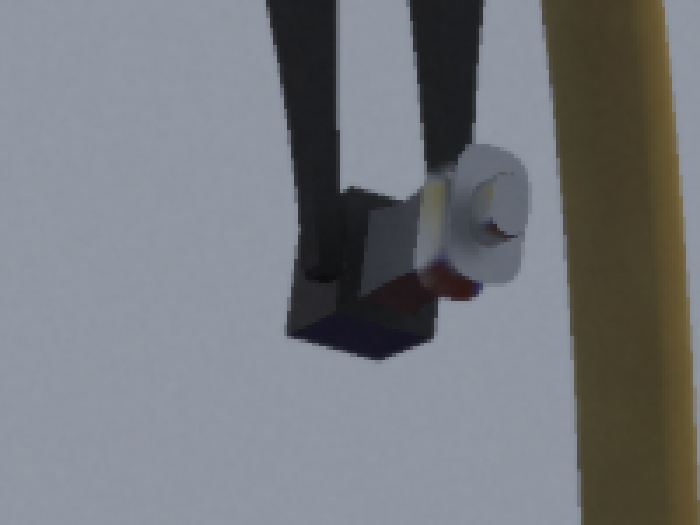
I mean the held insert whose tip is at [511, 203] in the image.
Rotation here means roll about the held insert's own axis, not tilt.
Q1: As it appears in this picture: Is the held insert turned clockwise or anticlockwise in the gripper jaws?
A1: clockwise
